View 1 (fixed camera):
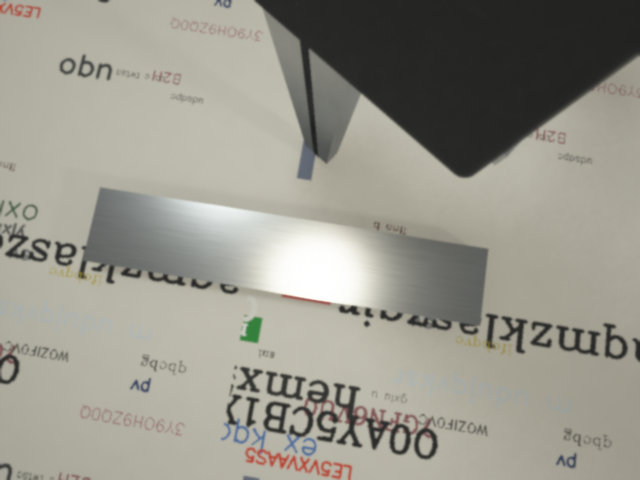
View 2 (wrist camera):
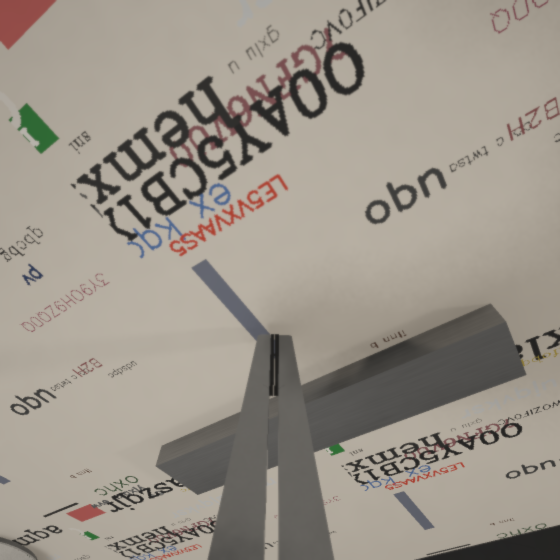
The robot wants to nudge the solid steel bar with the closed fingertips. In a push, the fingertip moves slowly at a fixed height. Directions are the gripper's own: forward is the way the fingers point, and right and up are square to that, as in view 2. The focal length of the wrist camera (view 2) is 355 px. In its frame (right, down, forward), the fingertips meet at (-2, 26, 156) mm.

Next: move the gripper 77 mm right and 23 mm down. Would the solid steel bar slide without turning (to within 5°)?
No
